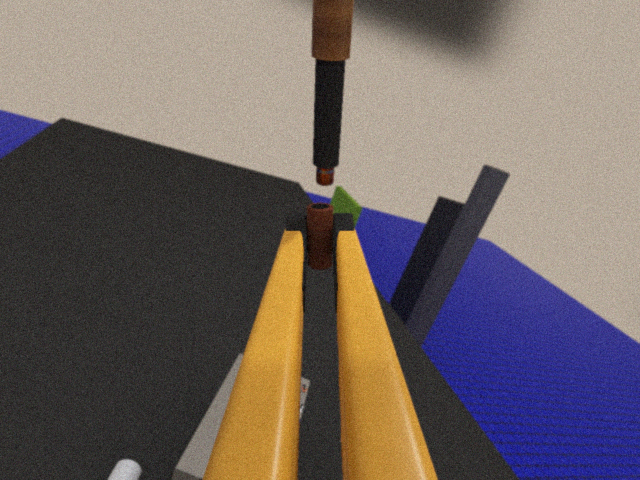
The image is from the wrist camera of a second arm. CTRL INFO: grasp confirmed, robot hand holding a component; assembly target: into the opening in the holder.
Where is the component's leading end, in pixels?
(324, 182)

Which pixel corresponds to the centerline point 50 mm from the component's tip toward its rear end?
(331, 32)

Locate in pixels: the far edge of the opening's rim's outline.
(320, 203)

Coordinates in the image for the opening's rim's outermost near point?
(319, 208)

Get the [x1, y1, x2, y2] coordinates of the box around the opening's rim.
[310, 203, 329, 208]

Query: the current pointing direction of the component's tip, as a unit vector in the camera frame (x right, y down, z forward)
[-0.04, 0.81, 0.58]

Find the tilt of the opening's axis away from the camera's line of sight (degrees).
73°

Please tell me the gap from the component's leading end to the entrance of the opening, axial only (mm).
8 mm

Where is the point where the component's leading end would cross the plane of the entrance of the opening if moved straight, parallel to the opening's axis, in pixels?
(324, 203)

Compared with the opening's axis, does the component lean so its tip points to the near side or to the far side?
Far side

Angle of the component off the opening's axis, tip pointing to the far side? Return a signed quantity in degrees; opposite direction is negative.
14

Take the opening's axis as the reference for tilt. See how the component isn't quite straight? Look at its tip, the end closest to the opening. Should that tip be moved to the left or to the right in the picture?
Right

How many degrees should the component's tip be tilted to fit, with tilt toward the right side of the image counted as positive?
2°
